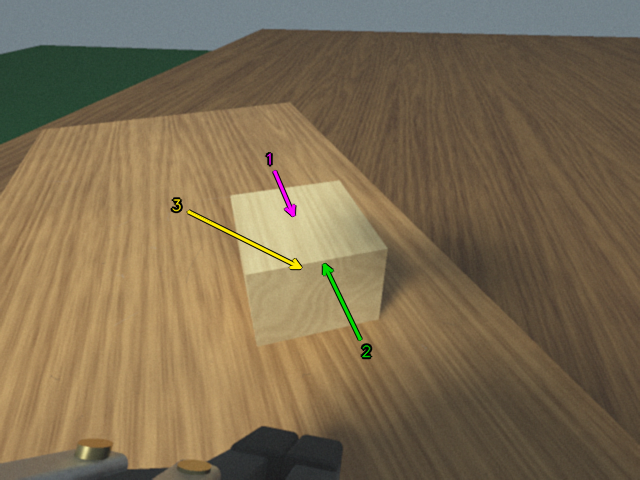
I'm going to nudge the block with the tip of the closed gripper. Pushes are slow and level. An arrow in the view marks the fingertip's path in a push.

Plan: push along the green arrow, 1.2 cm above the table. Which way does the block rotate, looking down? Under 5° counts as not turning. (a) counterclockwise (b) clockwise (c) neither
a
